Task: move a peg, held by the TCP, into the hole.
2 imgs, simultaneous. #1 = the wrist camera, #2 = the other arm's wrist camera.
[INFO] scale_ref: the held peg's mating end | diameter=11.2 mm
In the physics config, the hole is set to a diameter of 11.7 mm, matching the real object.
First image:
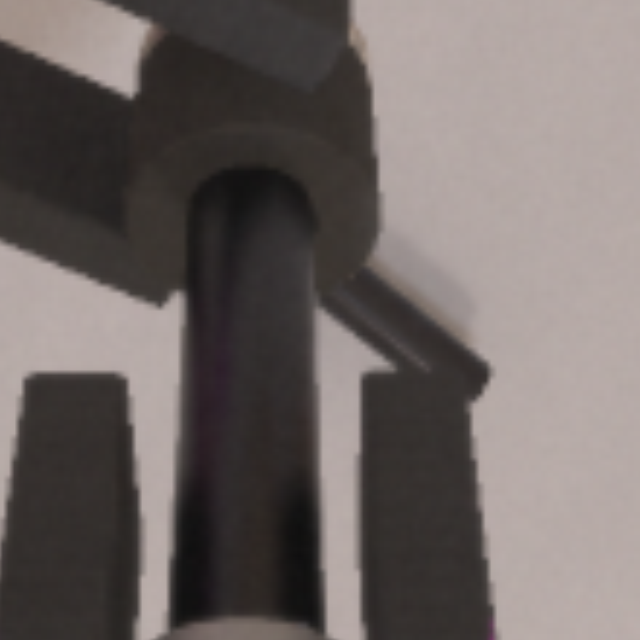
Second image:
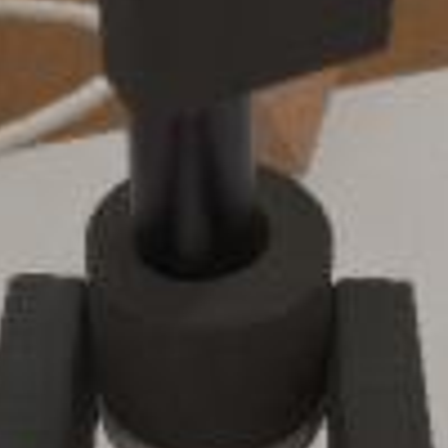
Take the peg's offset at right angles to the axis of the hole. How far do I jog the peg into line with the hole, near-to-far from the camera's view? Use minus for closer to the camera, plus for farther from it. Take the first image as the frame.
+1.7 mm
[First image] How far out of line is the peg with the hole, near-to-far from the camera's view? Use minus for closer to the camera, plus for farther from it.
-1.7 mm
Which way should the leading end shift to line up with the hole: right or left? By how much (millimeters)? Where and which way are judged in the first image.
Right, 0.2 mm
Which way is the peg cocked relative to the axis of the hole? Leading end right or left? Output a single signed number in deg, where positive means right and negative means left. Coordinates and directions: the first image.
0.0
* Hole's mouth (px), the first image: x=252, y=224
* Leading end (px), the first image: x=250, y=211
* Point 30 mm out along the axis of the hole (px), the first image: x=250, y=498
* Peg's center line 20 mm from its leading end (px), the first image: x=248, y=384
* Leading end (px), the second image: x=193, y=239
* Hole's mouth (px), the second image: x=208, y=233
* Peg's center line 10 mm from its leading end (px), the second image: x=191, y=155
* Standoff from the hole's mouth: 0.1 mm
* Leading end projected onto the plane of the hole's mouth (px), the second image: x=193, y=240
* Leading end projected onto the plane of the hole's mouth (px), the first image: x=250, y=210
